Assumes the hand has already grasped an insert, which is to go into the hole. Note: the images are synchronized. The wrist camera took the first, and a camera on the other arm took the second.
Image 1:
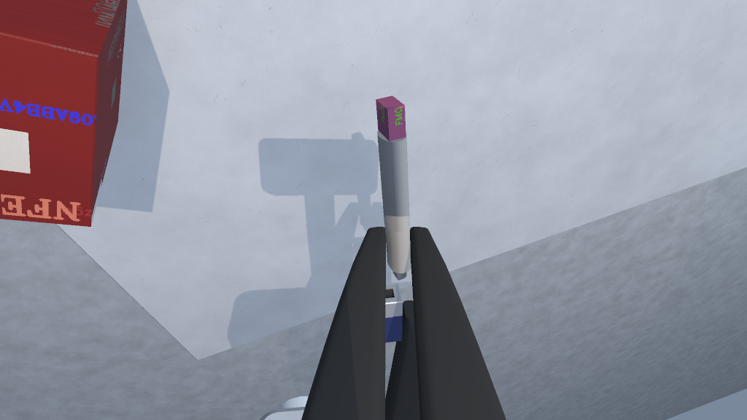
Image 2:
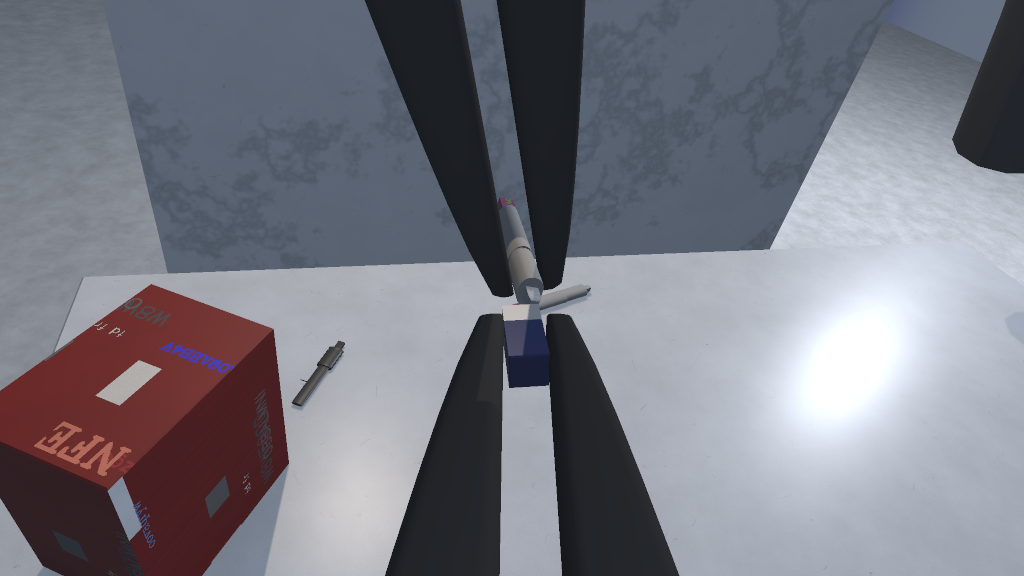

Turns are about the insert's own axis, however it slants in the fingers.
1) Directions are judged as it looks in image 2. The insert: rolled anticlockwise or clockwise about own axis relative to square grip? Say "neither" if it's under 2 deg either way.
Clockwise
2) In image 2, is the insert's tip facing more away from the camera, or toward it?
Toward
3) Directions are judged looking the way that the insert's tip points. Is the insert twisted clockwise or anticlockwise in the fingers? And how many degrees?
Anticlockwise, 24 deg
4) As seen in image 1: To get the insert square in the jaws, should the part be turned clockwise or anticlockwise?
Clockwise
